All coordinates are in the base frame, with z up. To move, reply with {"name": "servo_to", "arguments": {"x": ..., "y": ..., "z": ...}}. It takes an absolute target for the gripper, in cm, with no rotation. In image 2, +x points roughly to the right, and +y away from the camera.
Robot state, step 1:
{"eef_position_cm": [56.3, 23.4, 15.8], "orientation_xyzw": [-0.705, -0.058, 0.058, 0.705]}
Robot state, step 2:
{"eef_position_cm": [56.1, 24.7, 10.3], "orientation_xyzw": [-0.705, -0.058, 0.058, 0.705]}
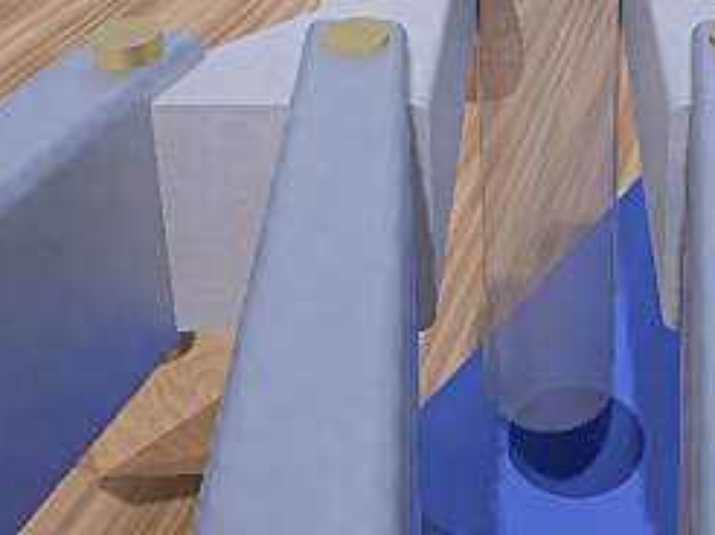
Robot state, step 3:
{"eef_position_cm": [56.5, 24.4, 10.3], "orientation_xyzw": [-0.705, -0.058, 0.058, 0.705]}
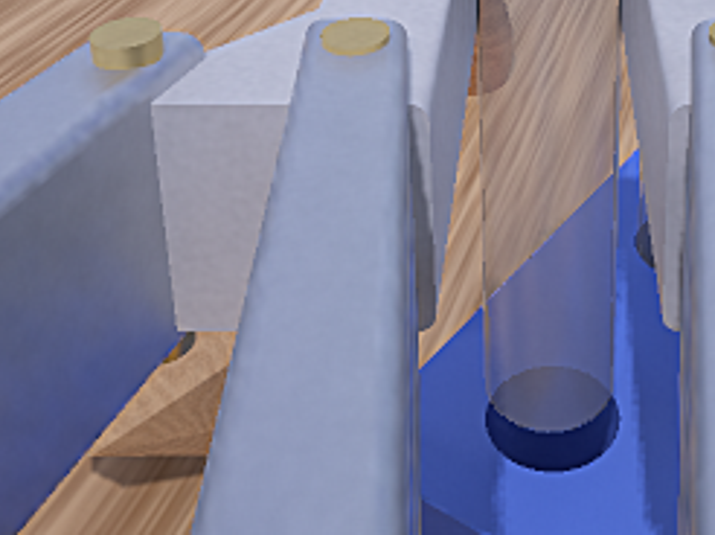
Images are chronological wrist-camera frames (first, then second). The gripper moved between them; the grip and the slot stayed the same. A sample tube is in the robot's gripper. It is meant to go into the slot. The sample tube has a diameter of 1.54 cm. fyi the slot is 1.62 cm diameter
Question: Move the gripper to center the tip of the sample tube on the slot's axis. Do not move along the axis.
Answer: {"name": "servo_to", "arguments": {"x": 56.5, "y": 24.4, "z": 10.3}}
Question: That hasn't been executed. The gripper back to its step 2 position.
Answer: {"name": "servo_to", "arguments": {"x": 56.1, "y": 24.7, "z": 10.3}}
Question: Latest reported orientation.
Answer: [-0.705, -0.058, 0.058, 0.705]
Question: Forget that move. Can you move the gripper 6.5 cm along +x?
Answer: {"name": "servo_to", "arguments": {"x": 63.0, "y": 24.4, "z": 10.3}}
